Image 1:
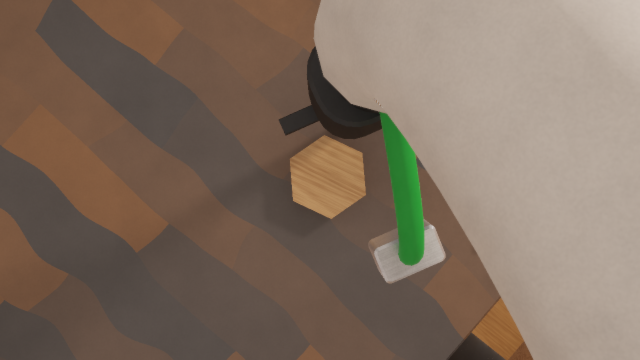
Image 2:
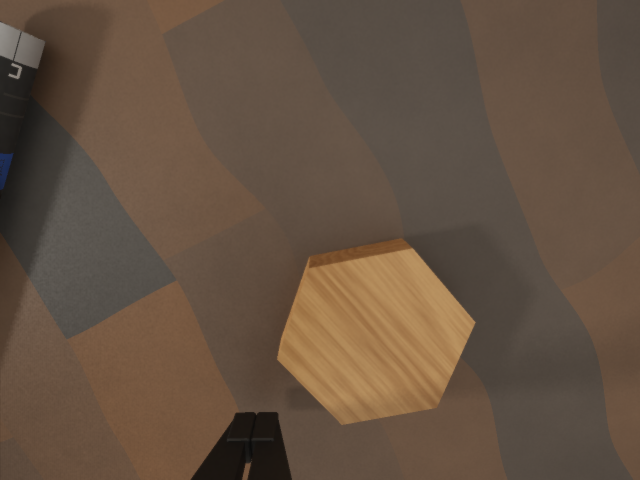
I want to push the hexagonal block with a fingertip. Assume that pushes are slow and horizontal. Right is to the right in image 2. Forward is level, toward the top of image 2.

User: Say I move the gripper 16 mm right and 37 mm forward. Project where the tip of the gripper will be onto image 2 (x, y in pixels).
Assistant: [299, 328]

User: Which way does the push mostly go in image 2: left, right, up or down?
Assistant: up

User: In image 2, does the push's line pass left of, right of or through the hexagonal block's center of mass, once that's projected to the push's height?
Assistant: Left of it

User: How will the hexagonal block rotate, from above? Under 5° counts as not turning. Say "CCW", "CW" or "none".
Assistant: CW
